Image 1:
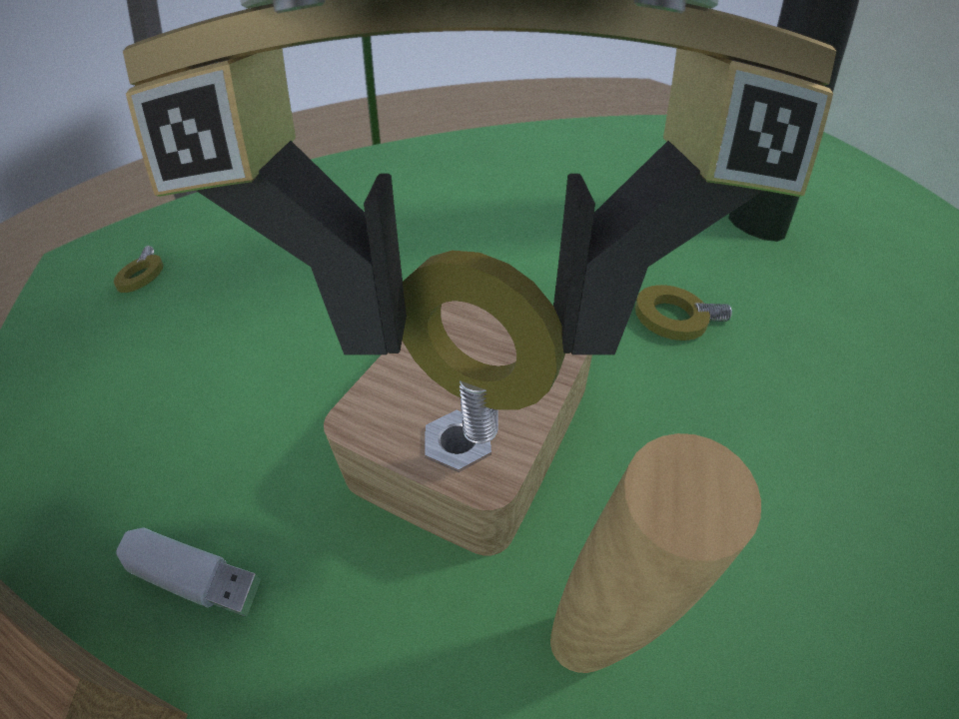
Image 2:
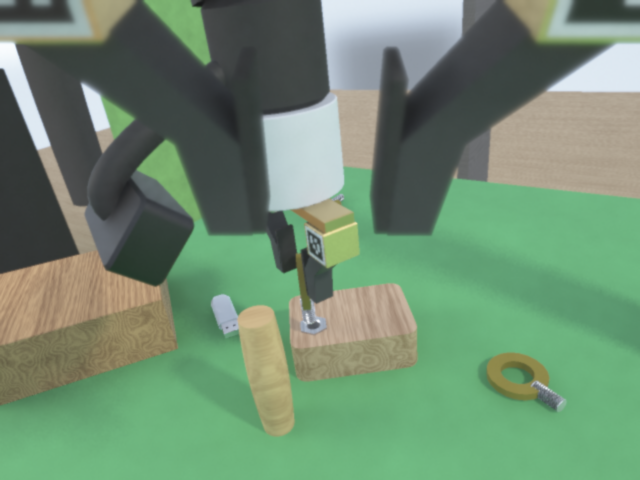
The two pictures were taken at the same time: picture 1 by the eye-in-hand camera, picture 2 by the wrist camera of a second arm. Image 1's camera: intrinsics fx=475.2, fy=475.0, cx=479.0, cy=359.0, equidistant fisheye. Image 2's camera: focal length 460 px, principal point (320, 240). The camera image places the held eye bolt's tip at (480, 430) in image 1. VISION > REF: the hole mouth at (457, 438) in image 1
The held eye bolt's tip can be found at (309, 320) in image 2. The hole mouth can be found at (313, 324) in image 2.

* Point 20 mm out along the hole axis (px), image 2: (309, 298)
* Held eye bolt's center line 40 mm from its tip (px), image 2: (301, 263)
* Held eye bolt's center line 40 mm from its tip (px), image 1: (474, 279)
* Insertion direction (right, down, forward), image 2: [0.11, 0.88, 0.47]
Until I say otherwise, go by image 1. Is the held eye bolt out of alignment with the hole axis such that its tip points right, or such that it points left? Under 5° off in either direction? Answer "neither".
neither
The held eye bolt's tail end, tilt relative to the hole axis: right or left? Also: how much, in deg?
Left, 1°
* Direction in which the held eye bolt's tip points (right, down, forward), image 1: [0.03, 0.73, 0.68]
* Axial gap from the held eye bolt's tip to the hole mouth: 8.9 mm
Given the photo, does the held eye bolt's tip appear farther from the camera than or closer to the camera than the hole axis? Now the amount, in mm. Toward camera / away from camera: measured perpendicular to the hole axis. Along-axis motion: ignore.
Closer, 4.9 mm
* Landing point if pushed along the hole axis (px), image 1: (480, 453)
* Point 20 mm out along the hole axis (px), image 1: (453, 381)
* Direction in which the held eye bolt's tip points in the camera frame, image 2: [0.11, 0.89, 0.45]
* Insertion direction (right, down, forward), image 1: [0.01, 0.72, 0.69]
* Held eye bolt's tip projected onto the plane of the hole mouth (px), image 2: (311, 332)
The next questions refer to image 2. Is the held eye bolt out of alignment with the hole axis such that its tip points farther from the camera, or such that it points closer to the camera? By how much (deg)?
Closer, 1°
